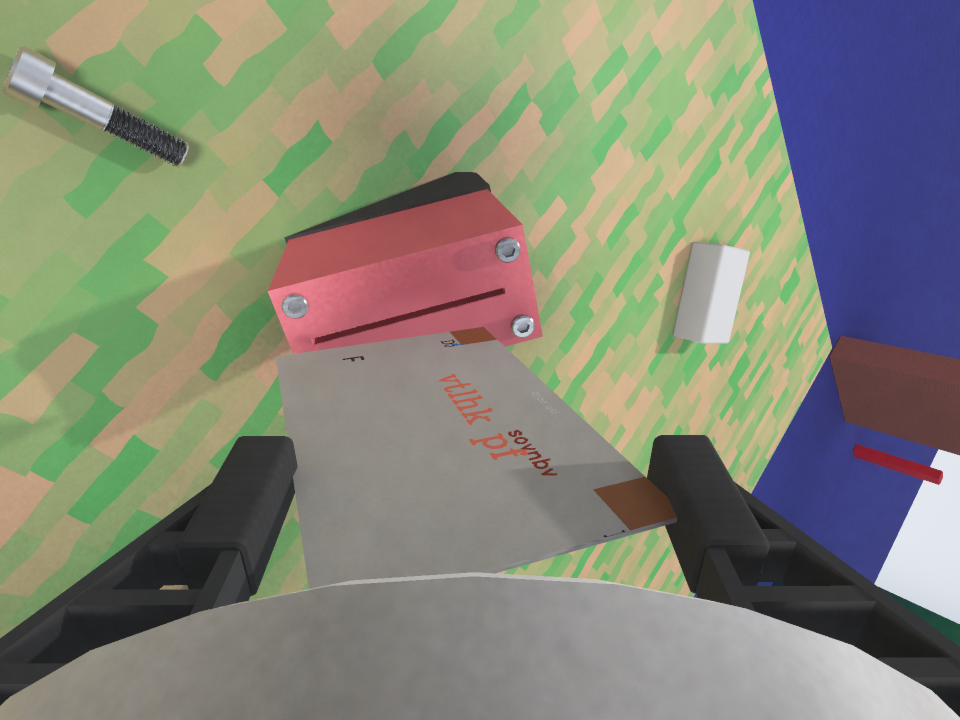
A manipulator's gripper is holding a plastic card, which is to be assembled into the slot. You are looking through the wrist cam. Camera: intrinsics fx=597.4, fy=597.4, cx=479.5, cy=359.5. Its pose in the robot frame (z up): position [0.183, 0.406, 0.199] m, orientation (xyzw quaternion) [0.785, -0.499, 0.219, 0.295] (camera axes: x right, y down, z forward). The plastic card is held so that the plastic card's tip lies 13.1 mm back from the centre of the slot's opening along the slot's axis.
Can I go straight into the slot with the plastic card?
No. Swing the plastic card's tail end 10° left and 2° away from the camera, pivoting on its tip. Turn it 12° counterclockwise, as seen from its tail end. Shift the plastic card 7.4 mm right and 1.0 mm toward the camera. Then push it straight in.
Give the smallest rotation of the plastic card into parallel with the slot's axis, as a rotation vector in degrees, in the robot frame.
[-7, -8, 0]
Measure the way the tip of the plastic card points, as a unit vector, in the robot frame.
[0.24, -0.24, -0.94]
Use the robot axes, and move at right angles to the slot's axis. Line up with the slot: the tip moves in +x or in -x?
+x
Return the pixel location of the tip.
(385, 342)
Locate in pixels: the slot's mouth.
(409, 316)
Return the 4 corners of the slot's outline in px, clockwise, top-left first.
(314, 338), (501, 288), (502, 294), (316, 344)
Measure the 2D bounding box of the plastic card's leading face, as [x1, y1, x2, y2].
[281, 327, 478, 358]
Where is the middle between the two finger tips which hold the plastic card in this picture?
(473, 458)
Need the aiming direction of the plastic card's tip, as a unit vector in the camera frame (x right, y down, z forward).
[-0.35, -0.37, 0.86]
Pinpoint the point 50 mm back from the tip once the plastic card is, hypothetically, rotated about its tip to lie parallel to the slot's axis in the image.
(394, 453)
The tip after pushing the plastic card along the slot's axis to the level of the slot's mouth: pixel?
(383, 322)
